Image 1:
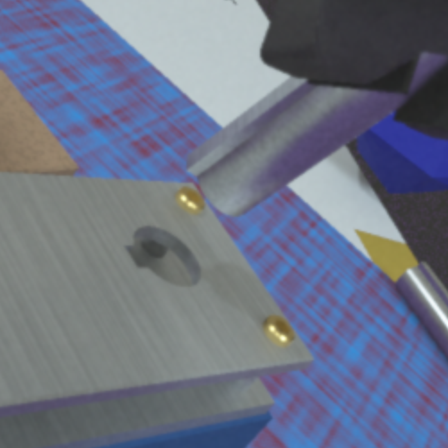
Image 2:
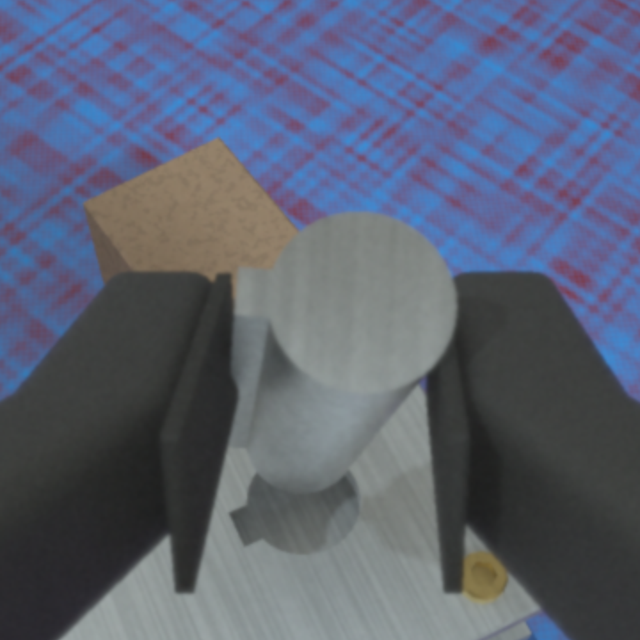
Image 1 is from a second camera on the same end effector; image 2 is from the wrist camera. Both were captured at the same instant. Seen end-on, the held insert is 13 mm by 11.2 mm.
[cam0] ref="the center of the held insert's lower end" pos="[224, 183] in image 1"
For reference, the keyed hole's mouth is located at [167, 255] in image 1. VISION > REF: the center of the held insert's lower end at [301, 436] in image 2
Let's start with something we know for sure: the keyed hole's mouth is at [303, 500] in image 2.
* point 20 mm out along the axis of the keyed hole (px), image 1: [240, 165]
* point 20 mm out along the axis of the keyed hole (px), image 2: [305, 417]
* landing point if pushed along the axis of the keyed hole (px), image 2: [300, 501]
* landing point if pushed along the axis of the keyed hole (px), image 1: [165, 256]
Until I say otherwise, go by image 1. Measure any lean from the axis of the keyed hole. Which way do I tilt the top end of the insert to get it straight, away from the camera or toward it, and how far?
Away from the camera, 12 degrees
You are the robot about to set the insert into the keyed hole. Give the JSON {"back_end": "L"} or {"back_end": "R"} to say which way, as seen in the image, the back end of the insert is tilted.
{"back_end": "R"}
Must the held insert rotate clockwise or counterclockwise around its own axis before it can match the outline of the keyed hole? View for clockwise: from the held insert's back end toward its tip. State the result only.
counterclockwise
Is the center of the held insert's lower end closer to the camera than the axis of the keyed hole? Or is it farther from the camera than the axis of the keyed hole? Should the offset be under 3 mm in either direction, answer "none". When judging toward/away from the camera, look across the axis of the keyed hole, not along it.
none
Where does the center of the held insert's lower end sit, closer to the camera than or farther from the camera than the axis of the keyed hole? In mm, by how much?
closer, 0.3 mm
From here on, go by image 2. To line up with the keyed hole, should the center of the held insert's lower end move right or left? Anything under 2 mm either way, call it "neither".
neither
